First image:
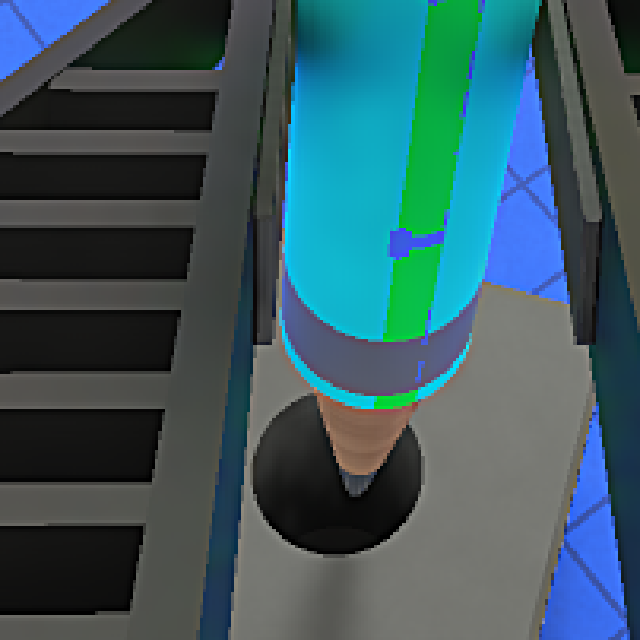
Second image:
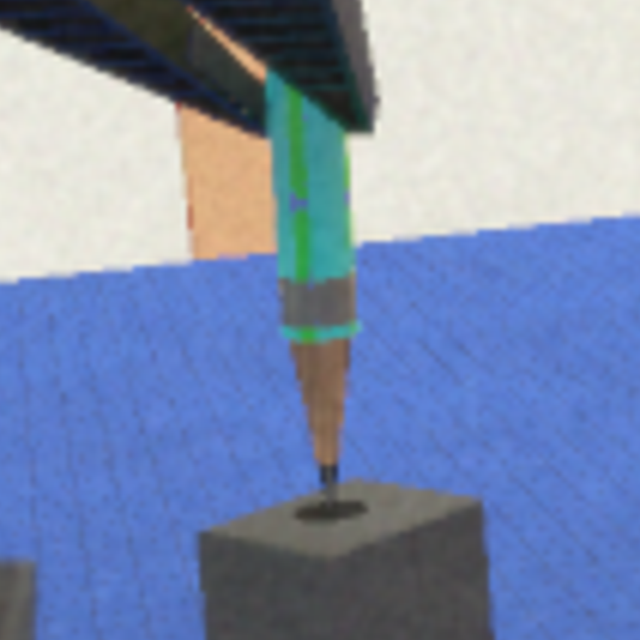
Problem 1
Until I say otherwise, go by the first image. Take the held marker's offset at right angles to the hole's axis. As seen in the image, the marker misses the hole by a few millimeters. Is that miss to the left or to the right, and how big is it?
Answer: To the right, 1.2 mm
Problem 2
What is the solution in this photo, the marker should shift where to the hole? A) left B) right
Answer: A
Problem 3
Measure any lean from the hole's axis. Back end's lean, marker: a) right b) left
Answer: a
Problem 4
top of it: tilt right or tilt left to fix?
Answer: left
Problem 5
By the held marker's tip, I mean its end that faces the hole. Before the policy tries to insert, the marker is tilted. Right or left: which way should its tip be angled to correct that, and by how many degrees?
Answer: Right, 2 degrees
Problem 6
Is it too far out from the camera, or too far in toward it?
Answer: Too far in toward the camera, 2.0 mm.
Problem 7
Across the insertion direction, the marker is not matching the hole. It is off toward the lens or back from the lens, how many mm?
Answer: Toward the lens, 2.0 mm.
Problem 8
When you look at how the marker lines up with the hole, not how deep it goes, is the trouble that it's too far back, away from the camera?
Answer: No
